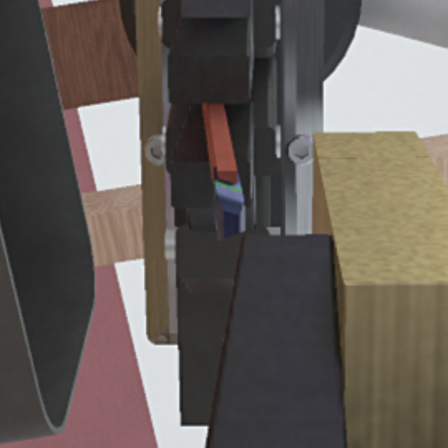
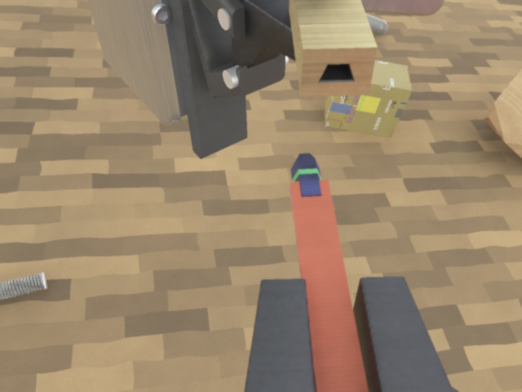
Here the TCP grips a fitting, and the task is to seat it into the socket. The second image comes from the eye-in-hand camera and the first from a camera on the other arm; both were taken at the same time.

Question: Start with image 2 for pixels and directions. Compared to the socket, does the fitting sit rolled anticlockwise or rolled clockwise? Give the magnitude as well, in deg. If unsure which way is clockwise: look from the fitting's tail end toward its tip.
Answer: 0°
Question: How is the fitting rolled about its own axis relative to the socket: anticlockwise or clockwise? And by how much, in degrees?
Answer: 0°
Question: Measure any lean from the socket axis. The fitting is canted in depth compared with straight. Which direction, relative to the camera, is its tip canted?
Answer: Toward the camera
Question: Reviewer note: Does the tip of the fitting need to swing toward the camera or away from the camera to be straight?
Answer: The tip needs to swing 5° away from the camera.
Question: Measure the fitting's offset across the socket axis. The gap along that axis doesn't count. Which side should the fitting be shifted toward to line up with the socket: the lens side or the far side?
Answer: the lens side
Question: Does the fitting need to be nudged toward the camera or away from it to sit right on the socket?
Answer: Toward it
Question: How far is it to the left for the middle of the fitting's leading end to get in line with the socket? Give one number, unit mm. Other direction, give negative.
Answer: -7.2
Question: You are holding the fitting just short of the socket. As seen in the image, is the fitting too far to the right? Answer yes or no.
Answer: No
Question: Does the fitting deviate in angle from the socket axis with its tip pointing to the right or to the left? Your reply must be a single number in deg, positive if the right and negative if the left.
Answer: -1
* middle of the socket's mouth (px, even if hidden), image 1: (363, 194)
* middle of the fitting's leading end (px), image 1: (232, 224)
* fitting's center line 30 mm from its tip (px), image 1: (214, 121)
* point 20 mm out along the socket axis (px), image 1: (342, 127)
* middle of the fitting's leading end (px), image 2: (304, 156)
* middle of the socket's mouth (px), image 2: (337, 73)
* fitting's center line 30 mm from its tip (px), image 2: (332, 338)
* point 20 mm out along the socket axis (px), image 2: (358, 164)
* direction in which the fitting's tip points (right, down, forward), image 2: [-0.07, -0.79, 0.61]
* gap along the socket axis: 6.4 mm
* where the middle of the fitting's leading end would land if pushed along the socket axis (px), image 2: (301, 130)
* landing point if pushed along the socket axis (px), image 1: (230, 252)
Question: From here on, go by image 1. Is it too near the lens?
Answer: No
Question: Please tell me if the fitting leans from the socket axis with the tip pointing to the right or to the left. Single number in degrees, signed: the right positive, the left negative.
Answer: 5
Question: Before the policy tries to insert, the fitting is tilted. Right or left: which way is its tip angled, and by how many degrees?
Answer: Right, 5 degrees
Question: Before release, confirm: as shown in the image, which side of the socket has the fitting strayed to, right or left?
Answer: Left
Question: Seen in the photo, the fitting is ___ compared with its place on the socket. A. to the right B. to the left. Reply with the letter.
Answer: B
